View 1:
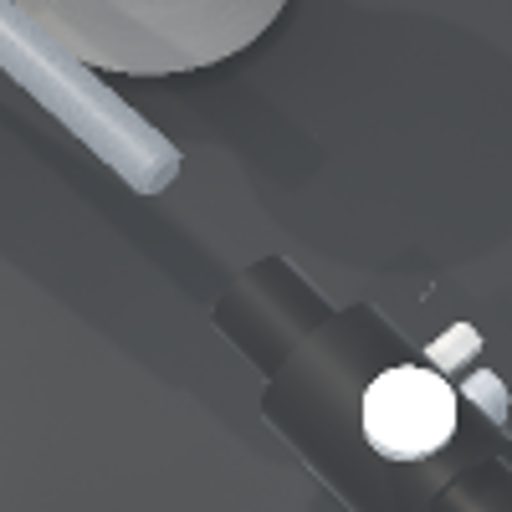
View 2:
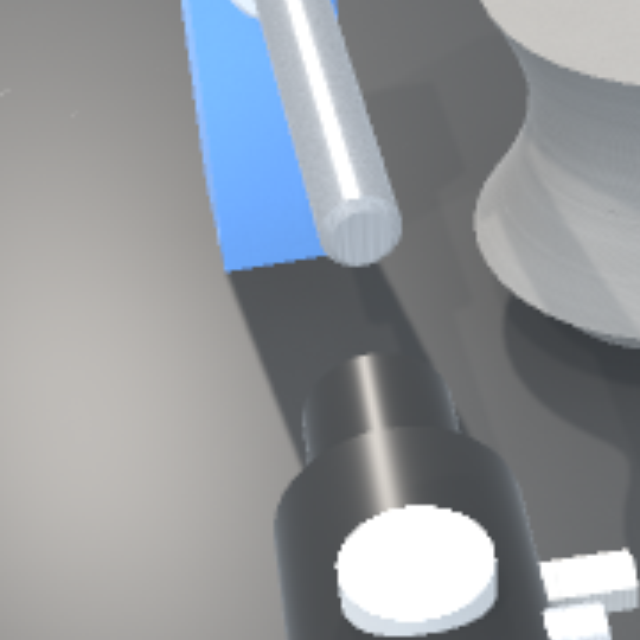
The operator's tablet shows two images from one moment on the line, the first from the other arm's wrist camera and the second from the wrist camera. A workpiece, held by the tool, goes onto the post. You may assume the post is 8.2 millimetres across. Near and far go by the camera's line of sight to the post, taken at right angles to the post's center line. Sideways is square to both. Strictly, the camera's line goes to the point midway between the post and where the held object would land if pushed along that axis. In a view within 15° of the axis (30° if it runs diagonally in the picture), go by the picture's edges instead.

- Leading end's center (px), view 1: (248, 291)
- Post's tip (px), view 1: (164, 176)
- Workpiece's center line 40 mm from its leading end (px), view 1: (448, 491)
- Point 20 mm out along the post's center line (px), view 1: (263, 265)
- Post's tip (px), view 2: (362, 238)
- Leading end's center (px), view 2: (376, 411)
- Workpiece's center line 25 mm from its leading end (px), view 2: (413, 605)
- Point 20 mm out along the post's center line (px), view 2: (402, 372)
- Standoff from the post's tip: 20 mm
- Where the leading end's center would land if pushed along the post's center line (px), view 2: (339, 277)
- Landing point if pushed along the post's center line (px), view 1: (151, 202)
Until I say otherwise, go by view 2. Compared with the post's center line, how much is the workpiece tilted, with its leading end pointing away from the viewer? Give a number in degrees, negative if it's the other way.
2.9
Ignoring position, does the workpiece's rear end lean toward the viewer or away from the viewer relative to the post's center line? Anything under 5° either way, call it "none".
none
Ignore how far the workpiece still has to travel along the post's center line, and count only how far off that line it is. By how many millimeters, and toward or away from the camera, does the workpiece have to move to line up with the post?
4 mm toward the camera.
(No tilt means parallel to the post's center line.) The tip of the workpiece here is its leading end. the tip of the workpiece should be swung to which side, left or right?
left
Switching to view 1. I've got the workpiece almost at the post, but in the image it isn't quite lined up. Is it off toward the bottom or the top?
bottom
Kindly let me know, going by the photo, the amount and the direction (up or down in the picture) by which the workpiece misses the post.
Down, 4 mm
